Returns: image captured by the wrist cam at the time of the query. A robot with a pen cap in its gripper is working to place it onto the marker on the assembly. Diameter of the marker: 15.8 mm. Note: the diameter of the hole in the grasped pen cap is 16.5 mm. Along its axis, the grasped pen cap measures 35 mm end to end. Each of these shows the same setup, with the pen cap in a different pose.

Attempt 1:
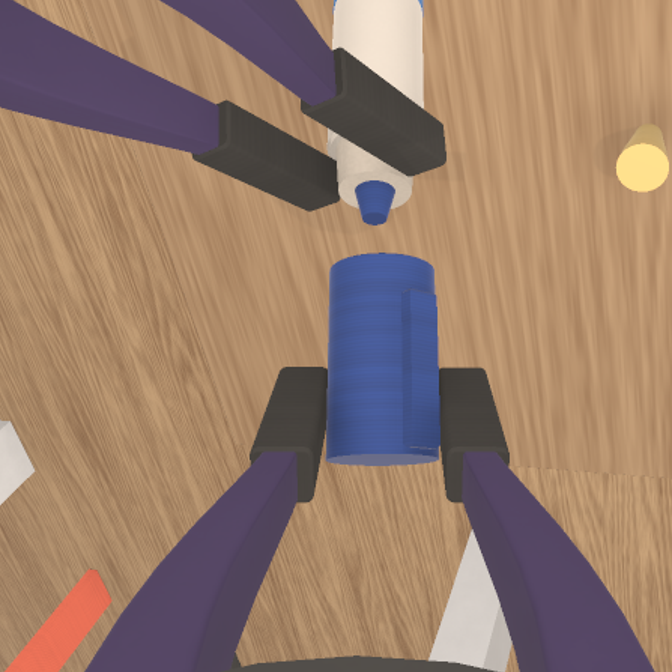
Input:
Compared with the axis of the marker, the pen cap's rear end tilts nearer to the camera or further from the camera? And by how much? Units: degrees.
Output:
further, 7.9°
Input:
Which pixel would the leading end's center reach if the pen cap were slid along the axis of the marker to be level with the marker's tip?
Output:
(382, 223)

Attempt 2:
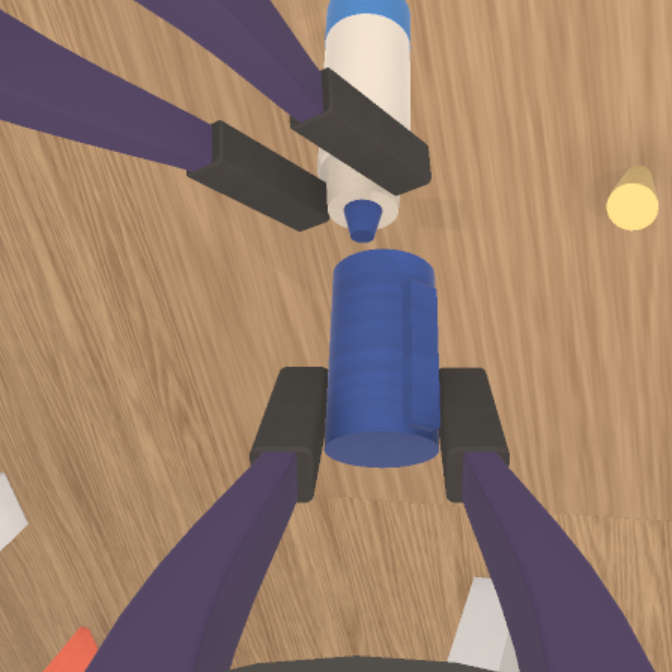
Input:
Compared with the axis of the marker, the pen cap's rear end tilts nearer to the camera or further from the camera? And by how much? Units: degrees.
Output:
0.0°
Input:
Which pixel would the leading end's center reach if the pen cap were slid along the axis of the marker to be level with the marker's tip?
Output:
(384, 238)
